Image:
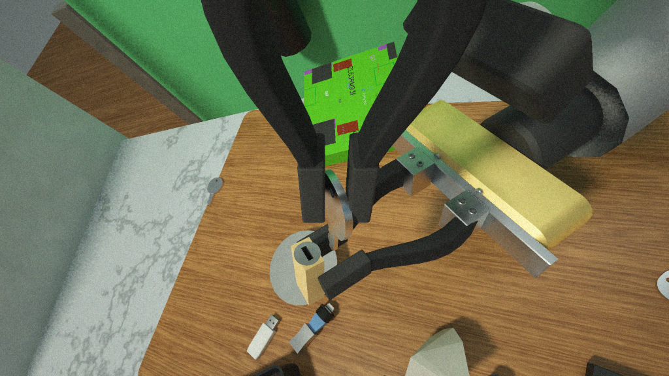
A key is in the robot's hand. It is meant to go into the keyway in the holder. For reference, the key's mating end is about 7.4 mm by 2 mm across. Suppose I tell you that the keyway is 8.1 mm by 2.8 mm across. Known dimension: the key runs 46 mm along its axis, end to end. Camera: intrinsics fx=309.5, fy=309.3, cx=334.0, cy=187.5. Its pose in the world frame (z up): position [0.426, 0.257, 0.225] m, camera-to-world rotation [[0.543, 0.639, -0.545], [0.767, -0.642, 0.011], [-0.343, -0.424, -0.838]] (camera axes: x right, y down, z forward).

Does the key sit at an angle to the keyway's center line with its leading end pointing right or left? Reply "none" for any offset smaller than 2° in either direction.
none

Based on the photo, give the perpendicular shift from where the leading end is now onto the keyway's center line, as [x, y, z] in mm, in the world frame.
[-7.2, -8.9, 4.3]

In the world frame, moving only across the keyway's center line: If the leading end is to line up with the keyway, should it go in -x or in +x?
-x

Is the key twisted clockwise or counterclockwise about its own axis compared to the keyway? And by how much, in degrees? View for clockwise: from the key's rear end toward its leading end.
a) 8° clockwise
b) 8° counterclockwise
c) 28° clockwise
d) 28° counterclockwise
a

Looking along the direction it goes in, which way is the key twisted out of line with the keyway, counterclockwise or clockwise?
It's twisted 8° clockwise out of line.

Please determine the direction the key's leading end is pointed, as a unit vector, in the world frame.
[-0.02, -0.44, -0.90]

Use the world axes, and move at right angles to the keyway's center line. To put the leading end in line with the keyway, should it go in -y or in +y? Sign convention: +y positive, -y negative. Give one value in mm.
-8.9

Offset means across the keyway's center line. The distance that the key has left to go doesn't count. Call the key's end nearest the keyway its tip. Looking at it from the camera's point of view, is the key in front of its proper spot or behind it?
front

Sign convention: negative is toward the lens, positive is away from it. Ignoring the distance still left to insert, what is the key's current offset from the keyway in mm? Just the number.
-1.3

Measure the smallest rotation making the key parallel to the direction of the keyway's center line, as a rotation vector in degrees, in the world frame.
[0, -1, 0]

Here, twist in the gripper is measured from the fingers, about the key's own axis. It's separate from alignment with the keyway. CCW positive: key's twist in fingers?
+21°

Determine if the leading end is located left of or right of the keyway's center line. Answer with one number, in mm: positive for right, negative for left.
12.1

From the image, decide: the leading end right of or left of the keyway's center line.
right
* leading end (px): (332, 246)
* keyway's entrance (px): (307, 253)
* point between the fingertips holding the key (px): (335, 204)
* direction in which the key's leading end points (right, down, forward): [-0.04, 0.65, 0.76]
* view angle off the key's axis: 30°
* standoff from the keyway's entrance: 7.7 mm
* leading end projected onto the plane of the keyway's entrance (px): (331, 254)
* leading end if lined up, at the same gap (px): (306, 245)
